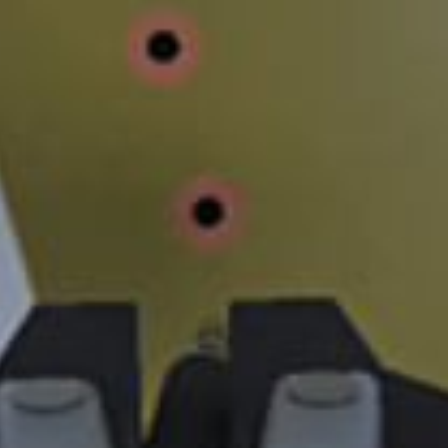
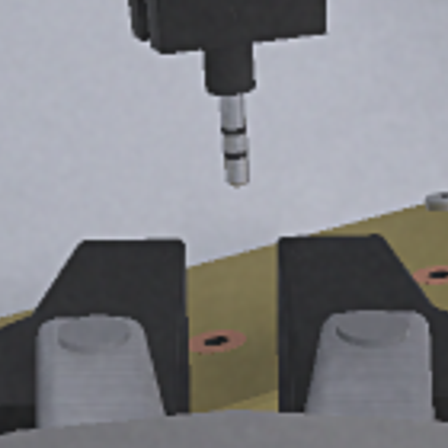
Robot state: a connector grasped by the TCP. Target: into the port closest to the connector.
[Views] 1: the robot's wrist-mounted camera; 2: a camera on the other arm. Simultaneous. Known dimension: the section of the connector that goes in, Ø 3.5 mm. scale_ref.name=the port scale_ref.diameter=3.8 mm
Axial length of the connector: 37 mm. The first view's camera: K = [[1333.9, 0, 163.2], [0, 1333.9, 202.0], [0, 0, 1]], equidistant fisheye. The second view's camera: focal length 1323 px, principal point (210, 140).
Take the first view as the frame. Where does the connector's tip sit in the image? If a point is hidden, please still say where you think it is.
(214, 331)
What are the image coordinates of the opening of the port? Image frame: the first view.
(207, 212)
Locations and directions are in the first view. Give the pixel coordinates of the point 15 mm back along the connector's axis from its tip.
(200, 392)
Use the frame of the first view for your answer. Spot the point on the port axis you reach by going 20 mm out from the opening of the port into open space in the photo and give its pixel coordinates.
(212, 263)
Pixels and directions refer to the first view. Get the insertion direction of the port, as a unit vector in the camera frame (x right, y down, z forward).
[0.01, -0.25, 0.97]
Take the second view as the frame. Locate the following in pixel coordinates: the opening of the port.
(216, 341)
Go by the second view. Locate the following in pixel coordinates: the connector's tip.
(238, 183)
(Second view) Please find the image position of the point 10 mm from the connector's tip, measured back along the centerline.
(232, 116)
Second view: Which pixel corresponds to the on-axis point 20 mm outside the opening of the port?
(198, 208)
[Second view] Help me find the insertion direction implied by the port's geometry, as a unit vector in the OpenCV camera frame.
[0.13, 0.97, 0.21]
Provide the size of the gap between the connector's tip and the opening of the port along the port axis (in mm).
23
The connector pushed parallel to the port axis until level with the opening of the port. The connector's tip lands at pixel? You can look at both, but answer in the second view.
(257, 332)
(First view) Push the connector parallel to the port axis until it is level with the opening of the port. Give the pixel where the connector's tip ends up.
(209, 264)
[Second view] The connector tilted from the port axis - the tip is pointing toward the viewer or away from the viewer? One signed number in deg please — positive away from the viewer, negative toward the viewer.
+6
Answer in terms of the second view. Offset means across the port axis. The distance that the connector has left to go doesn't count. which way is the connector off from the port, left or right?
right
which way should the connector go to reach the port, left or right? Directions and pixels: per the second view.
left
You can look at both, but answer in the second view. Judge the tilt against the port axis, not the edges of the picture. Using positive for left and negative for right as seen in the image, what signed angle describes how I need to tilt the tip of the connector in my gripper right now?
-2°
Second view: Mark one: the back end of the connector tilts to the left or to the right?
right
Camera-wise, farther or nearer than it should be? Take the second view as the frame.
Farther
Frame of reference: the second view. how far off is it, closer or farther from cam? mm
farther, 1 mm
